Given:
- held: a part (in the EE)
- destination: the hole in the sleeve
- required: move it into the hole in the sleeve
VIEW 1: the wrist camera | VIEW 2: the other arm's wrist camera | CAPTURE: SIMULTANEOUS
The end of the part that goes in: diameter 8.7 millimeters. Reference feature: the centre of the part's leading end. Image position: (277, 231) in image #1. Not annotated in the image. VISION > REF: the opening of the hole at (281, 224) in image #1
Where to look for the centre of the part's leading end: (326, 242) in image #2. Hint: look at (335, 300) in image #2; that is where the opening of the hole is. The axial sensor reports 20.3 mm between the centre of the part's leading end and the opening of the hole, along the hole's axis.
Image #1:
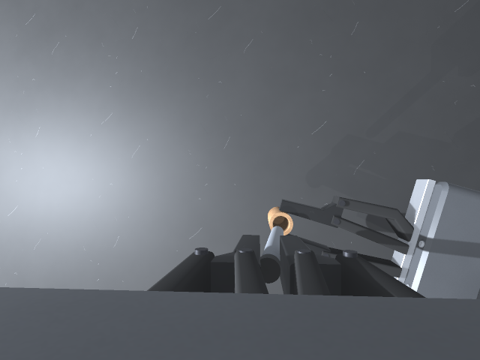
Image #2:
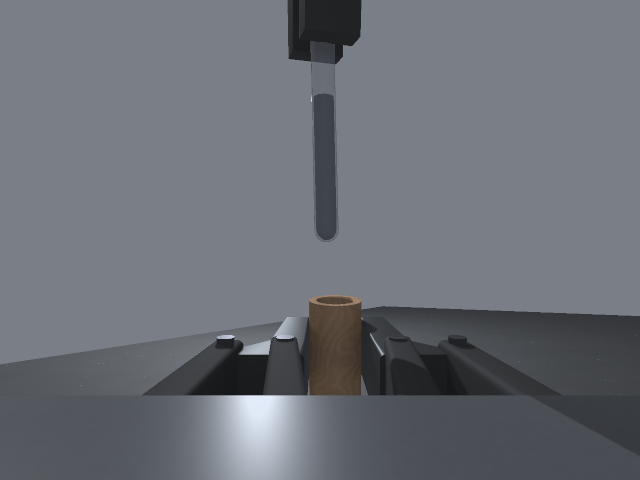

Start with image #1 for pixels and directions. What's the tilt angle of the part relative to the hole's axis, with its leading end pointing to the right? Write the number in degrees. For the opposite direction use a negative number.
6.0

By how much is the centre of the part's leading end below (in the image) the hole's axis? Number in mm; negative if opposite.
2

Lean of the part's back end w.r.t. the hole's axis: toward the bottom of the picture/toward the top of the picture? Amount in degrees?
up, 0.5°
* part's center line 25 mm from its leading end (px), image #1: (275, 237)
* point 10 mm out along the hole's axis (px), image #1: (282, 226)
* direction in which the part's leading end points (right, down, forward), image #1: [0.17, 0.00, 0.99]
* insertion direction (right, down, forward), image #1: [0.06, -0.01, 1.00]
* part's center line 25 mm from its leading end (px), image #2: (325, 172)
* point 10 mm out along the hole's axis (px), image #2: (335, 271)
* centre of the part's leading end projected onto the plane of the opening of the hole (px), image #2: (326, 298)
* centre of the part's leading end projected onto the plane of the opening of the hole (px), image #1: (276, 226)

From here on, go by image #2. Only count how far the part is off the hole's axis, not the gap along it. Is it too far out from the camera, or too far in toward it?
Too far out from the camera, 3 mm.
